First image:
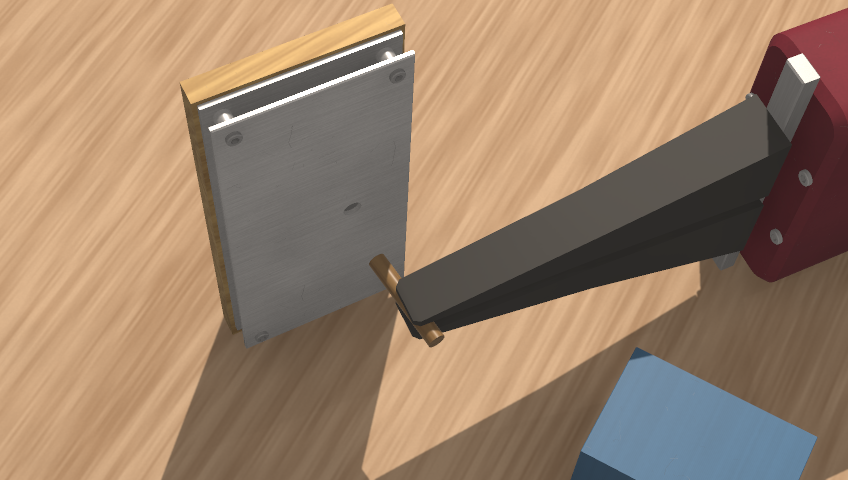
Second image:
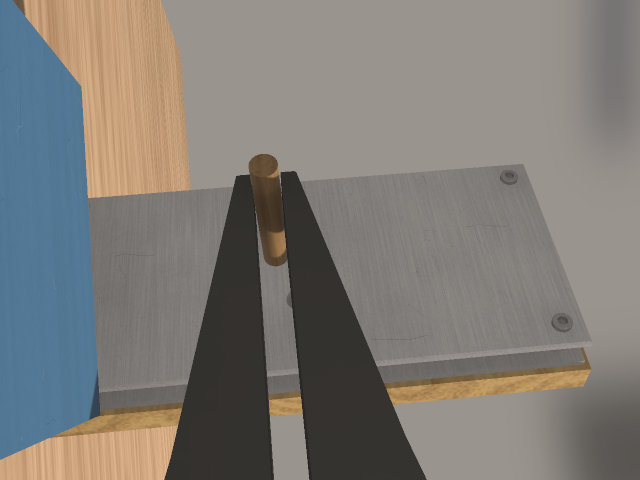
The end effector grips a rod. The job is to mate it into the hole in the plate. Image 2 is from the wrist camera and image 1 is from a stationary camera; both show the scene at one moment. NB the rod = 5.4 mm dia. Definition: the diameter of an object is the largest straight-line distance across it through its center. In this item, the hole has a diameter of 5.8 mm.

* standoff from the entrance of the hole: 16.4 mm
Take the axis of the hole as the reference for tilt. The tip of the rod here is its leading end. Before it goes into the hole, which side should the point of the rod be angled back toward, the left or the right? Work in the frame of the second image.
It should be angled back toward the left.
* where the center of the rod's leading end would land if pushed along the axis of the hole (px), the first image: (352, 216)
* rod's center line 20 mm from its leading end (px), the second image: (268, 201)
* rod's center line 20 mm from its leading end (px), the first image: (414, 311)
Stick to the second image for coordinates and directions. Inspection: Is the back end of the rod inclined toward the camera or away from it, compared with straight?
The back end is inclined 8° toward the camera.
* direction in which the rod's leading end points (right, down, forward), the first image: [-0.56, -0.74, 0.37]
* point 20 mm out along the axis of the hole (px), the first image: (382, 262)
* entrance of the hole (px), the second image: (298, 299)
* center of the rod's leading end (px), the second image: (276, 255)
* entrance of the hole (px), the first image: (352, 208)
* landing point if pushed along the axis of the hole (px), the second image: (279, 300)
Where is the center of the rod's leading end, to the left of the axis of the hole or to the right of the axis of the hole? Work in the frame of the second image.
left
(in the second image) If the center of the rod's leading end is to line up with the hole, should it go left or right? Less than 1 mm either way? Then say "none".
right
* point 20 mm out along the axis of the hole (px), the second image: (296, 243)
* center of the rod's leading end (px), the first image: (376, 259)
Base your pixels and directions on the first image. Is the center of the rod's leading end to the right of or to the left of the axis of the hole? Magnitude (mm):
1.1 mm left
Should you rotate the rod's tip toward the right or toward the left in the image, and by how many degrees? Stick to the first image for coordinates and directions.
Toward the right, 7°
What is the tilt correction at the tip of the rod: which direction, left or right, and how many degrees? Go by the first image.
Right, 7°
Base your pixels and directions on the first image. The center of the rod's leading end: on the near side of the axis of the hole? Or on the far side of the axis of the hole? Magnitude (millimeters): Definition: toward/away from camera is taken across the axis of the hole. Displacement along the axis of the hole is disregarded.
4.3 mm to the far side
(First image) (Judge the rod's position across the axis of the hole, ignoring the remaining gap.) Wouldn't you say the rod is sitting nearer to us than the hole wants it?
No
